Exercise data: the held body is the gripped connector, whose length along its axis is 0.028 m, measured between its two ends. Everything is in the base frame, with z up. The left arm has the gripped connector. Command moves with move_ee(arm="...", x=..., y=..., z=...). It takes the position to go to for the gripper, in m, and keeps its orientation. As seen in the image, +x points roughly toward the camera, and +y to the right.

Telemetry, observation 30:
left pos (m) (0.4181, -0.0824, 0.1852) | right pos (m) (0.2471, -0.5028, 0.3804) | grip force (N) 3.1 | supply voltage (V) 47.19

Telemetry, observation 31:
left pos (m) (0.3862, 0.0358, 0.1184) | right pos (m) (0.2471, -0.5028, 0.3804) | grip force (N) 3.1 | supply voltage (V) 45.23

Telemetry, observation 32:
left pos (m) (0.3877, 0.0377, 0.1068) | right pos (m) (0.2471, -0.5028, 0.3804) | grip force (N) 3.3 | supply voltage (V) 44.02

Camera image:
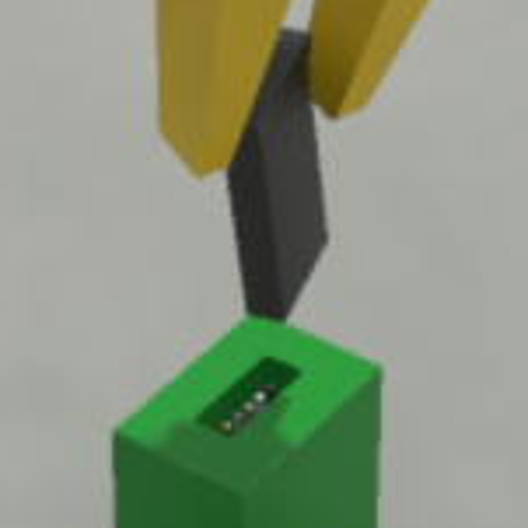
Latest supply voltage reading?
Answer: 44.02 V

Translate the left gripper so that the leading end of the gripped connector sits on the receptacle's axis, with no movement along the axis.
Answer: move_ee(arm="left", x=0.3843, y=0.0337, z=0.1068)

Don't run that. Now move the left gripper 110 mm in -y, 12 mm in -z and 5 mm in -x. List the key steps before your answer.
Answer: Now at (0.3877, 0.0377, 0.1068)
Move by (-0.0050, -0.1100, -0.0120)
x: 0.3877 - 0.0050 = 0.3827
y: 0.0377 - 0.1100 = -0.0723
z: 0.1068 - 0.0120 = 0.0948
Answer: move_ee(arm="left", x=0.3827, y=-0.0723, z=0.0948)

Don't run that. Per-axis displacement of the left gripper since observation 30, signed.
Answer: (-0.0304, 0.1201, -0.0784)
